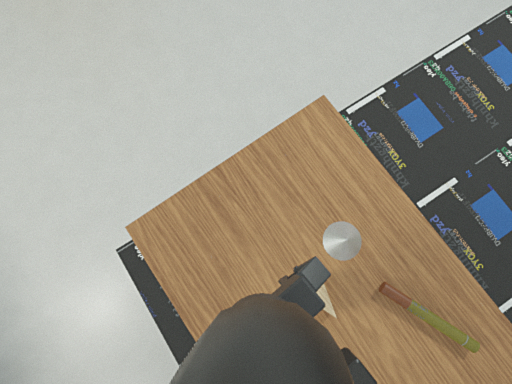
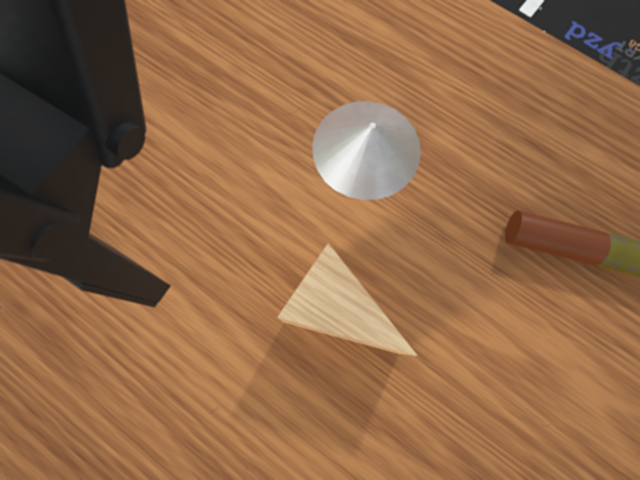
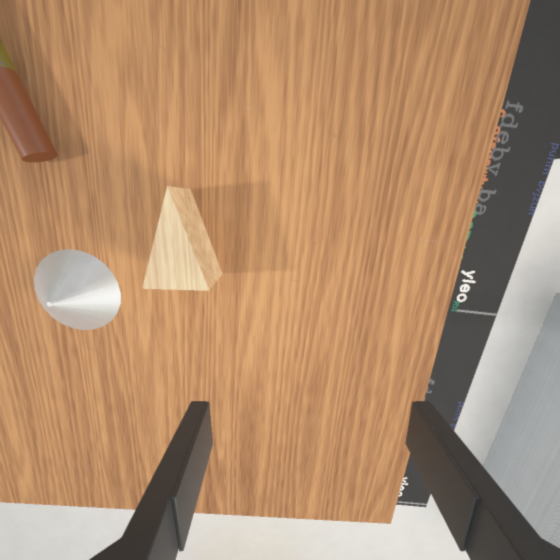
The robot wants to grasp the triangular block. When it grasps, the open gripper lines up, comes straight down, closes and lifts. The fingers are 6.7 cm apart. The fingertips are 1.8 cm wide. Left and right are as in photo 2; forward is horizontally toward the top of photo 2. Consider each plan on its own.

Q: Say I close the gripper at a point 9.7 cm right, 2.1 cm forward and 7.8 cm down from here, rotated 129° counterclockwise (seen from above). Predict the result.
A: A finger hits the triangular block on the way in.

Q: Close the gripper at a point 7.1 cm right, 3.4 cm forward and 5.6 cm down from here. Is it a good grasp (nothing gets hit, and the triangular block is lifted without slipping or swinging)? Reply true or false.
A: false

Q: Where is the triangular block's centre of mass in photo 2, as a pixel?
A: [337, 308]

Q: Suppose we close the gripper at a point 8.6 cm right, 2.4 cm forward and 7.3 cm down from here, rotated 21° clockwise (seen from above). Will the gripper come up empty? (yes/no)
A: no

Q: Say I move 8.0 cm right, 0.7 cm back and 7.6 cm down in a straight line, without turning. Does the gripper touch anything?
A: Yes.

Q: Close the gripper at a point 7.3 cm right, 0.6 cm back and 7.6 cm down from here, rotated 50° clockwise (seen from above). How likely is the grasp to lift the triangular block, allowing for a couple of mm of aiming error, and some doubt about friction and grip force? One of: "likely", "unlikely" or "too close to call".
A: unlikely

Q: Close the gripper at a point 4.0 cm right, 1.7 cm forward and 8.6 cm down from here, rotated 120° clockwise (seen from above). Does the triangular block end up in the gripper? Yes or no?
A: No

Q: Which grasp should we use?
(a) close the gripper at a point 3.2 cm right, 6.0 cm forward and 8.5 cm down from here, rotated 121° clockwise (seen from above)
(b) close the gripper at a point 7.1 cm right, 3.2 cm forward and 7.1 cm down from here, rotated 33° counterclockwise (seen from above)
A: (b)
